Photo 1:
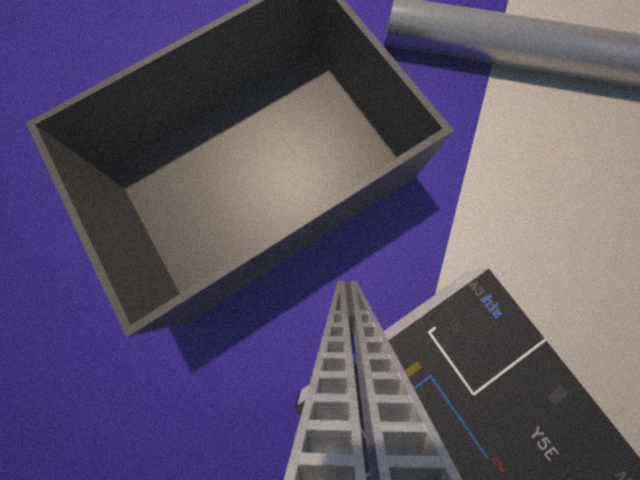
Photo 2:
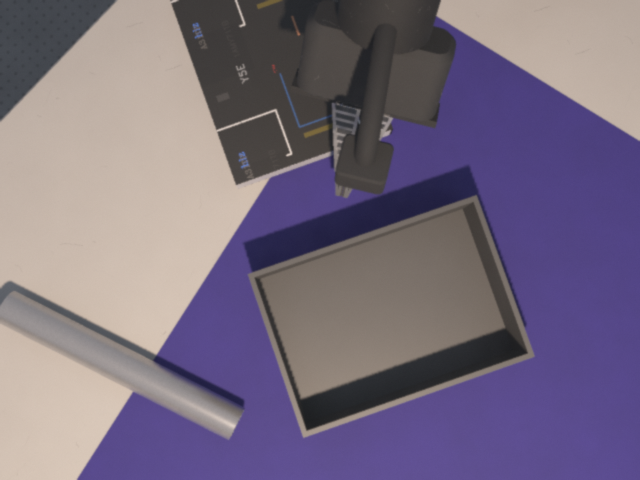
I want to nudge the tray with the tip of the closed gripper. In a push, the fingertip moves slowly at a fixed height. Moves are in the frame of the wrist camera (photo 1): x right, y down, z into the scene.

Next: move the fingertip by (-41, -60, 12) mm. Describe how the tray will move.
It slides along with almost no turn.

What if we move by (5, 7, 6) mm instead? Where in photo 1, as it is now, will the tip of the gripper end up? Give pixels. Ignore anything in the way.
(355, 300)

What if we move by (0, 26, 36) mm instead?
(340, 318)
